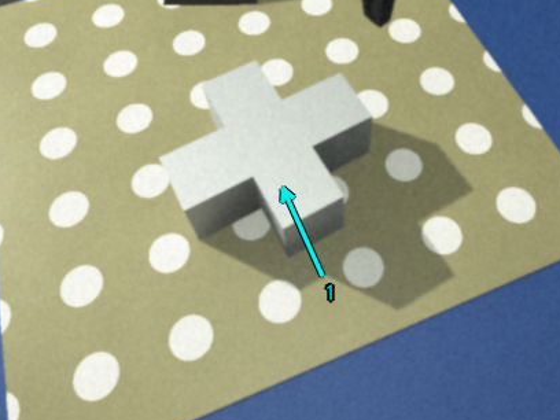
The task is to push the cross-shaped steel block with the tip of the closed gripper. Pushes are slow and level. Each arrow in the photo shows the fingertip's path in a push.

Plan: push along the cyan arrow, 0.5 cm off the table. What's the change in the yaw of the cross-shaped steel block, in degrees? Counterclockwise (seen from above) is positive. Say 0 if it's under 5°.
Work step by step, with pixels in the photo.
The push goes from (322, 274) to (283, 189).
In the photo, it goes mostly up.
The center of mass is at (271, 154). Projected to the push's height, it's at (273, 167).
The push's line passes through the center of mass.
Pushing up, through the center of mass, slides it with almost no turn.
Answer: 0
